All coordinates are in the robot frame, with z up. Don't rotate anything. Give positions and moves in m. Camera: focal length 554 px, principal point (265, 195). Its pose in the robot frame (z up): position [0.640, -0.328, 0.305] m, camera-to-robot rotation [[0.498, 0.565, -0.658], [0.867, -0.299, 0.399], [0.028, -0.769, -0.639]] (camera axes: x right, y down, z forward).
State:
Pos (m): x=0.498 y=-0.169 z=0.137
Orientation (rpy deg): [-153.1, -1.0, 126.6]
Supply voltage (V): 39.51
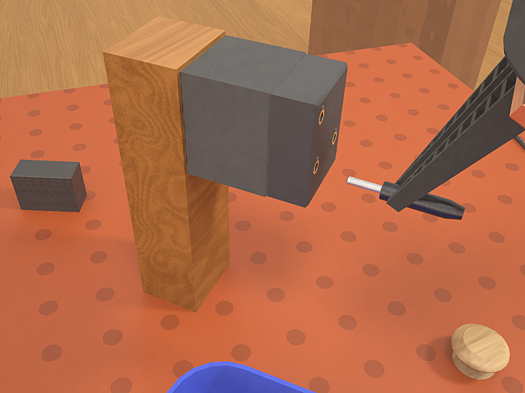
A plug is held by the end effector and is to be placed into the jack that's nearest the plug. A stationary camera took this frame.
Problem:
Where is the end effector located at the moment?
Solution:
x=0.498 y=-0.169 z=0.137
